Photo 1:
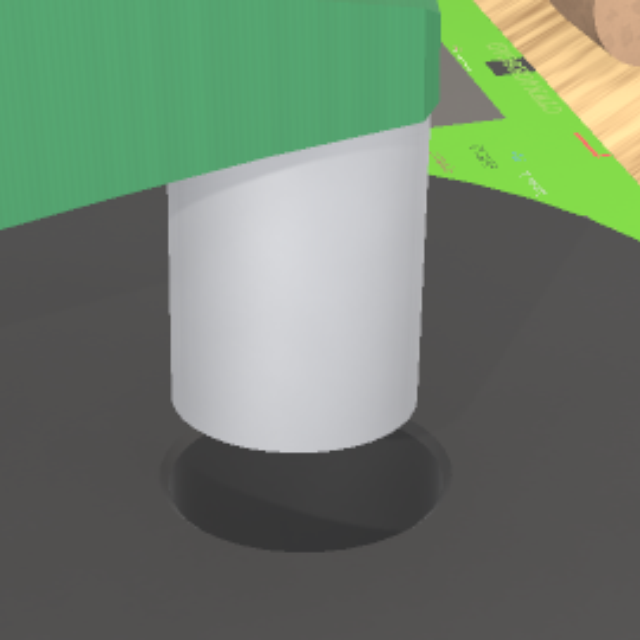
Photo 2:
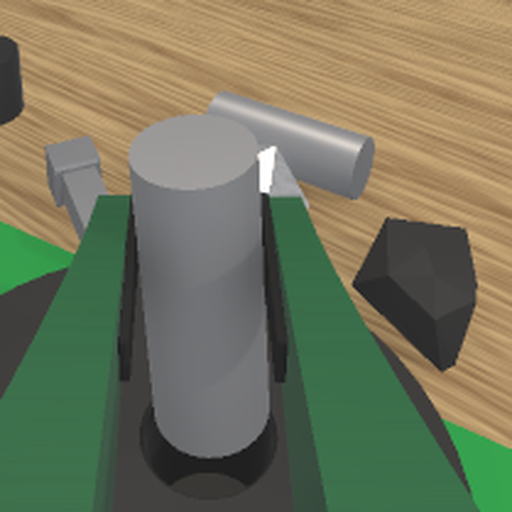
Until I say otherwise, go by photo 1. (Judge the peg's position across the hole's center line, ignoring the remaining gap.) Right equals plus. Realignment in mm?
0.9 mm
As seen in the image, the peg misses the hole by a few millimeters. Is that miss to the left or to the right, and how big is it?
To the left, 0.9 mm
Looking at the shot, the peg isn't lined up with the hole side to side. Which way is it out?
Left
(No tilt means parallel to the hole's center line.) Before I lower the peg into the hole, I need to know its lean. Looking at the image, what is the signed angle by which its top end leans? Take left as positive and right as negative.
-2°
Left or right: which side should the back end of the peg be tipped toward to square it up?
Left
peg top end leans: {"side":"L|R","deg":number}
{"side":"R","deg":2}
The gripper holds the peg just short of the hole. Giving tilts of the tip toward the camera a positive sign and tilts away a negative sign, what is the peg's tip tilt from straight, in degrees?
+3°
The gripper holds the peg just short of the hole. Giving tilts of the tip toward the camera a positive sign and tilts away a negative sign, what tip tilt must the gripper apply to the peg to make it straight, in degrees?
-3°
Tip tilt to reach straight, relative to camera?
3° away from the camera.
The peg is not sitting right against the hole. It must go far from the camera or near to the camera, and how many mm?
Far from the camera, by 0.6 mm.
